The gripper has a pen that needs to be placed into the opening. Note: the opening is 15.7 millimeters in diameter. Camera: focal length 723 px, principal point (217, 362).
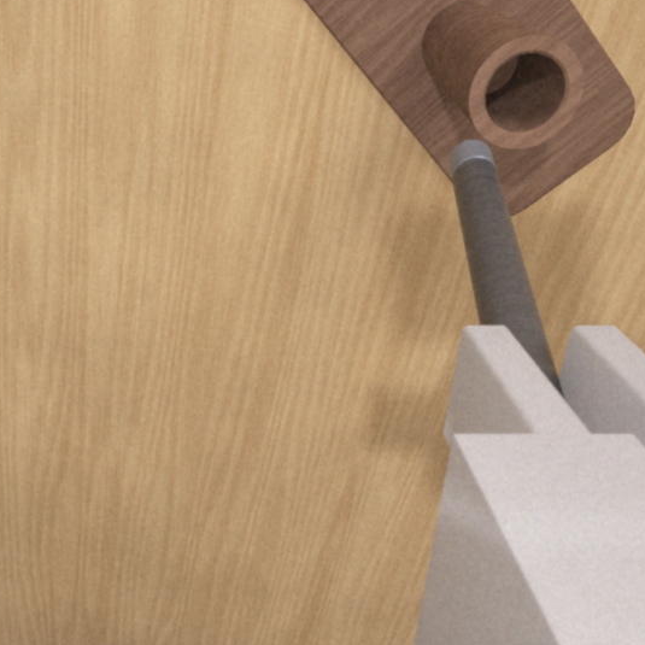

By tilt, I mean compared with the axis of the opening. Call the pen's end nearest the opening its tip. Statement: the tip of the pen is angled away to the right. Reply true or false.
true
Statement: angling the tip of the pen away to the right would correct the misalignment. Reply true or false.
false
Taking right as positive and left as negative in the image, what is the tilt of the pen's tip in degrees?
2°
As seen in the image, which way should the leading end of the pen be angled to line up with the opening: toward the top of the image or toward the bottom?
bottom
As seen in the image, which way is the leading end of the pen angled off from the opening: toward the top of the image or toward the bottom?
top
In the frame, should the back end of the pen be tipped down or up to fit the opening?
up
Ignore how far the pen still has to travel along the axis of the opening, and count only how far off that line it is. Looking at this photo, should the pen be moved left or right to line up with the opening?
It should be moved right.
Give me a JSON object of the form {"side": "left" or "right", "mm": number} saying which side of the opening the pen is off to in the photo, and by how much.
{"side": "left", "mm": 9.6}
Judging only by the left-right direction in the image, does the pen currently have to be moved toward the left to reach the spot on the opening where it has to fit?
No
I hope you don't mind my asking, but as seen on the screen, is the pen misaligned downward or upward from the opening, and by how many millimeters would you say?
Downward, 12.4 mm
